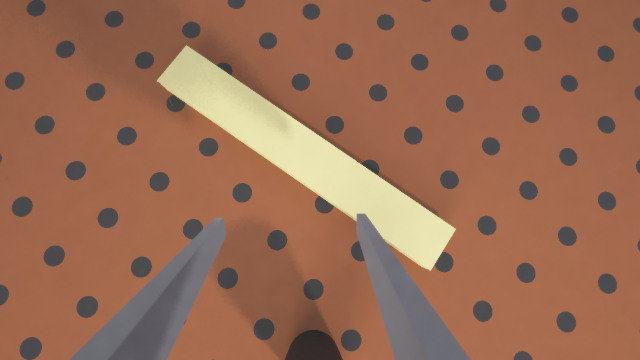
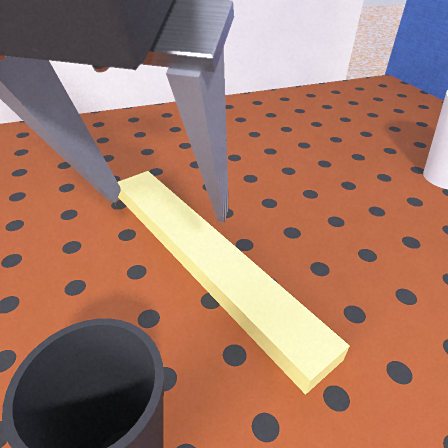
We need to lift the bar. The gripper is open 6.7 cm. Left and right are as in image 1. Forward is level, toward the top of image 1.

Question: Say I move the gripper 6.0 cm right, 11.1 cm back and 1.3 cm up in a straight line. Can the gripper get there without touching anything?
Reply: Yes
